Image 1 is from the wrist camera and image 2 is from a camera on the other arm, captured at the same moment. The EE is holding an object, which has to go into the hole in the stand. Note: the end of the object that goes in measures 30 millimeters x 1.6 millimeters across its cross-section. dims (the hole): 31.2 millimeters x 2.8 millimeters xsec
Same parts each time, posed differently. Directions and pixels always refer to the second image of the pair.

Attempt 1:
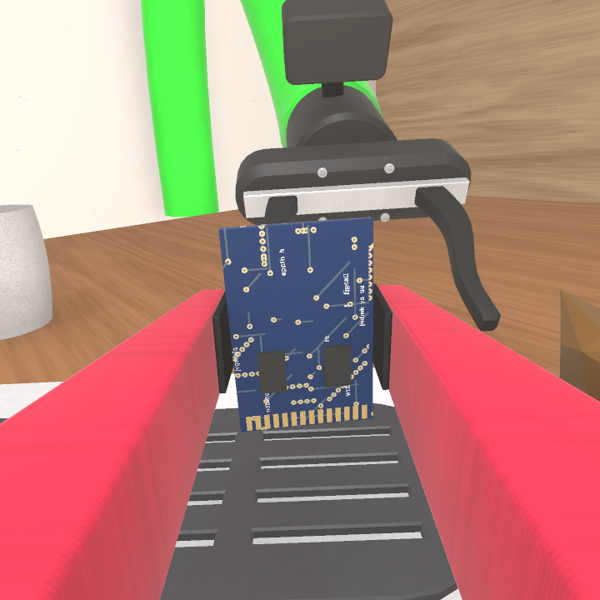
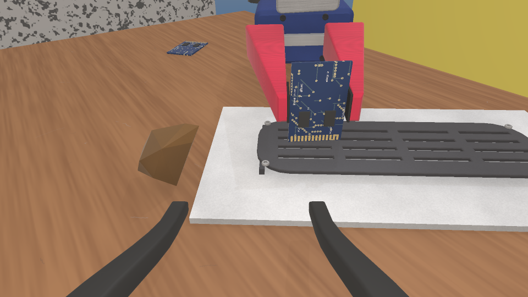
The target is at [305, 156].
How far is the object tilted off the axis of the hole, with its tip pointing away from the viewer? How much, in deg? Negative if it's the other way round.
0
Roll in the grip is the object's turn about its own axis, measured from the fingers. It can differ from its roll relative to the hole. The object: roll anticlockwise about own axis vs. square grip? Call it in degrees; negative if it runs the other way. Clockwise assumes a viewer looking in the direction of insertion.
6

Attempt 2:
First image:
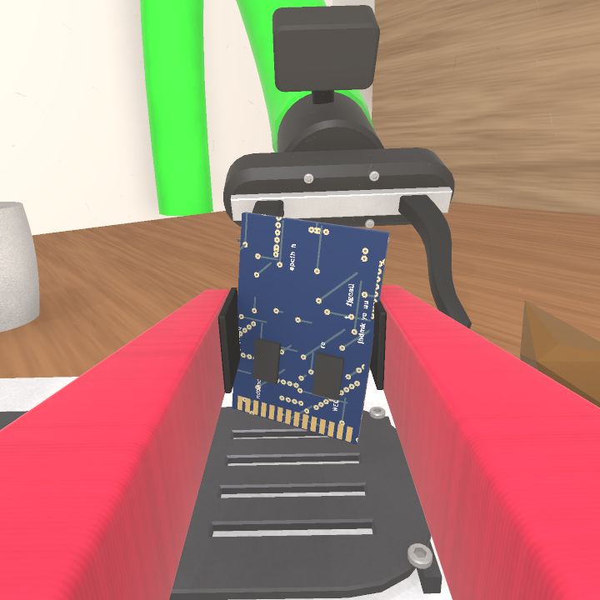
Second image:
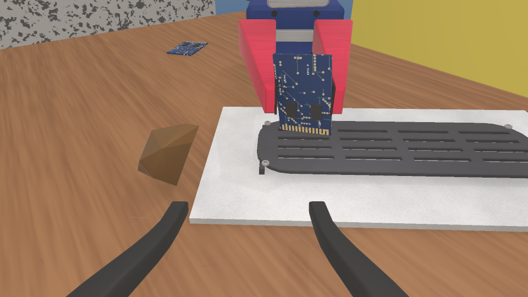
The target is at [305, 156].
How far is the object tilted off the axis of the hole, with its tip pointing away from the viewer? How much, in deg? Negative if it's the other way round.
2
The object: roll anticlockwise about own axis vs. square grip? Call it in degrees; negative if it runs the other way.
-20

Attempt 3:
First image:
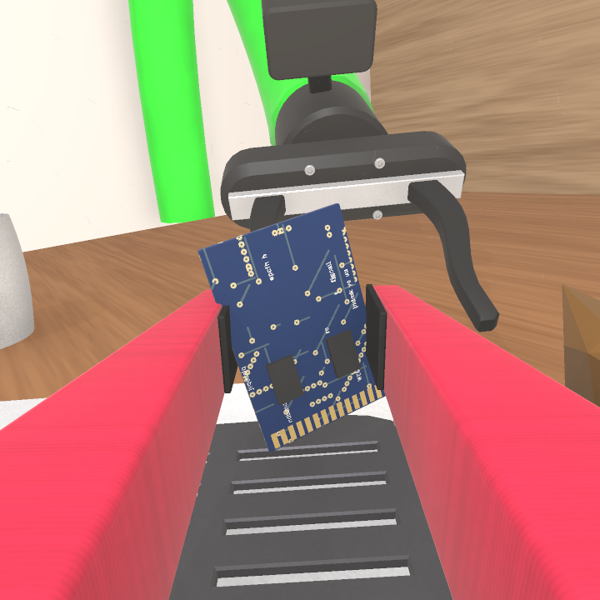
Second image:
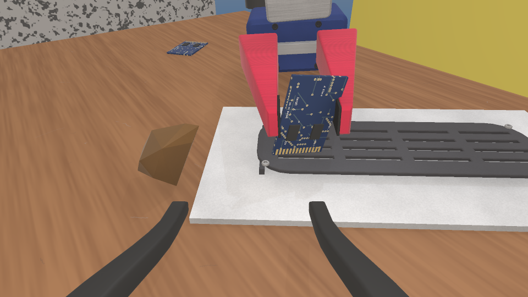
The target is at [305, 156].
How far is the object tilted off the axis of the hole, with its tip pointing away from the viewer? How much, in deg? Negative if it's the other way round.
0
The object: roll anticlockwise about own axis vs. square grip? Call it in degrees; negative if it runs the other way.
21
